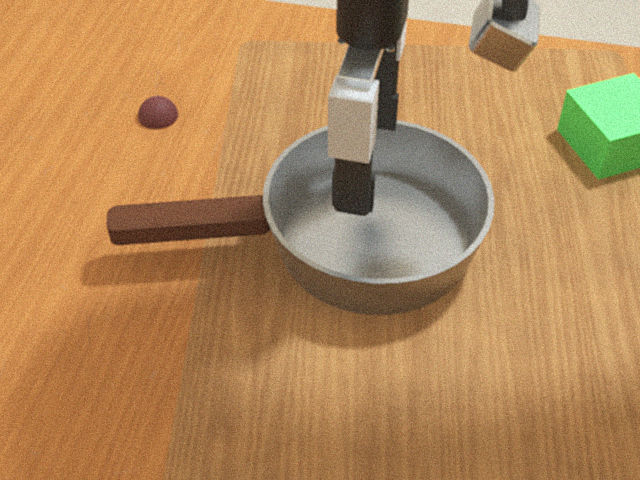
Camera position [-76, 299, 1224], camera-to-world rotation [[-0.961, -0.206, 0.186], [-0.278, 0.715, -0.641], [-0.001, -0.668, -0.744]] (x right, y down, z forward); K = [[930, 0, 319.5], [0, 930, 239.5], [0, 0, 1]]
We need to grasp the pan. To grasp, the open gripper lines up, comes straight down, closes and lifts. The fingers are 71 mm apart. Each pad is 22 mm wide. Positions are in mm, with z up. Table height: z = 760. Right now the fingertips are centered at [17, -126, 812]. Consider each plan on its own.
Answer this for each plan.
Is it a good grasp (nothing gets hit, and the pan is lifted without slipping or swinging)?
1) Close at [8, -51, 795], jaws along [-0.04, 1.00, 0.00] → No.
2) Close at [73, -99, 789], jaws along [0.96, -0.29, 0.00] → No.
